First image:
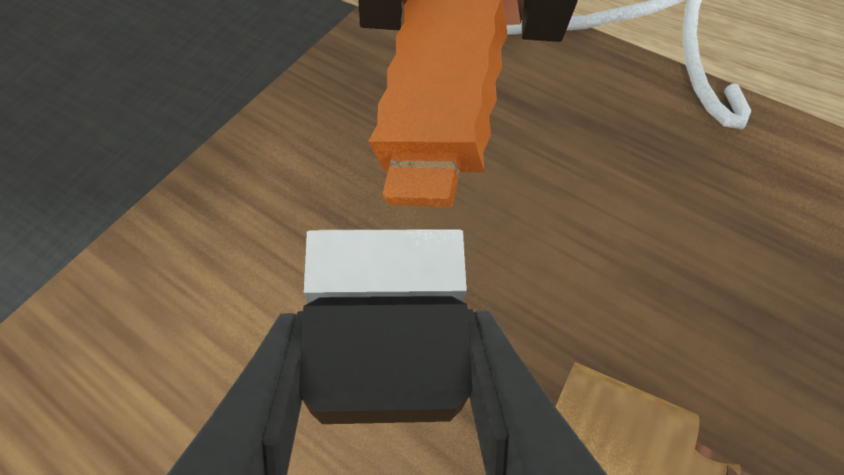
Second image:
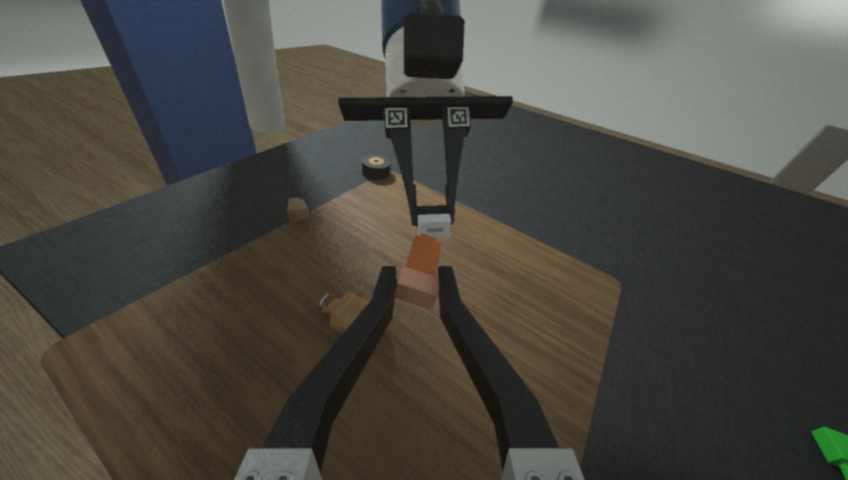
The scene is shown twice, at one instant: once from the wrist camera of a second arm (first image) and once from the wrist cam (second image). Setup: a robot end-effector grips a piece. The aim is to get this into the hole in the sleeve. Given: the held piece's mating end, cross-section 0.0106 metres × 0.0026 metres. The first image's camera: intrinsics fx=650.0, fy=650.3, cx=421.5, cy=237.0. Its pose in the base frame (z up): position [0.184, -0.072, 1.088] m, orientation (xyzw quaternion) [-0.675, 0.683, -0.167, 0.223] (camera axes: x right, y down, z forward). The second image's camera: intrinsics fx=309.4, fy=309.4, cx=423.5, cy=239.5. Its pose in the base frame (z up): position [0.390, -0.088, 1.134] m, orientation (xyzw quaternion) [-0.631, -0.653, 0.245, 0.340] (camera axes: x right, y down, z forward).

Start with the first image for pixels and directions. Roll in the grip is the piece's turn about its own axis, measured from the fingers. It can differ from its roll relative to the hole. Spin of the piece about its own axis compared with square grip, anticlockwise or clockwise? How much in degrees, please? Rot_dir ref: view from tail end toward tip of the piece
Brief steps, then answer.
Across its tip, its midline runs from [386, 200] to [449, 203]
Square in the fingers, that would run from [384, 195] to [449, 208]
So it's rolled about 18° clockwise
Answer: Clockwise, 18°

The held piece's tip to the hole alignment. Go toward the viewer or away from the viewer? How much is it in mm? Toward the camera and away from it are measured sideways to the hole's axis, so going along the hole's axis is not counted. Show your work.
The first image: tip at [417, 201], hole at [385, 248]
The second image: tip at [428, 236], hole at [434, 230]
Let g be the gap along the axis, d the offset away from the first image's camera, and s the offset to the right in the first image
s ≈ 4.8 mm
In the first image it looks 7.0 mm out along the axis: 0.91 g - 0.41 d + 0.01 s = 7.0
In the second image it looks 3.5 mm out along the axis: 0.55 g + 0.82 d - 0.18 s = 3.5
Solving: g = 7.7 mm, d = 0.2 mm
Answer: Toward, 0.2 mm

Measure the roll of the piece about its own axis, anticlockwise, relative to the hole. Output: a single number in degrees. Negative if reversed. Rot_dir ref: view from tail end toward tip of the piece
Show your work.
Across its tip, its midline runs from [386, 200] to [449, 203]
Matched to the hole, that would run from [384, 195] to [449, 208]
So it's rolled about 17° clockwise
Answer: -17

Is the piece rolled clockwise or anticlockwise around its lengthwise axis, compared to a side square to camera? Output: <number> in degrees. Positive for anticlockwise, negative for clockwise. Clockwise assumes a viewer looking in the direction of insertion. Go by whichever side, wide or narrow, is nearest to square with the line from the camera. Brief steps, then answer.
Across its tip, its midline runs from [386, 200] to [449, 203]
Square to the camera, that would run from [384, 194] to [449, 209]
So it's rolled about 21° clockwise
Answer: -21

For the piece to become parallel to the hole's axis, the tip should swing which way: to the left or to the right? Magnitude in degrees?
Right, 12°

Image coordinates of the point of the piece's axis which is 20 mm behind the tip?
[439, 97]

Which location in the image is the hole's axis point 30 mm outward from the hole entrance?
[384, 82]

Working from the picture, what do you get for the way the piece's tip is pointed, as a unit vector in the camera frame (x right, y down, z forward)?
[-0.18, 0.88, -0.43]

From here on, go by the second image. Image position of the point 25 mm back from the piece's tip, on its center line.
[422, 261]

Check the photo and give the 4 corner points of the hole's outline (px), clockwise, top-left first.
[426, 228], [442, 228], [442, 231], [426, 232]

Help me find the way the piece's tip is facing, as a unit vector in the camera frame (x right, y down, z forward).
[0.14, -0.56, 0.82]

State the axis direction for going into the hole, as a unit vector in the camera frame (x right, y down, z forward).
[-0.07, -0.56, 0.82]

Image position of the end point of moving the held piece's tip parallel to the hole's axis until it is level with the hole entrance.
[427, 230]

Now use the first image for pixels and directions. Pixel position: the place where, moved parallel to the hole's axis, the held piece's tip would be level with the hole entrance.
[418, 248]
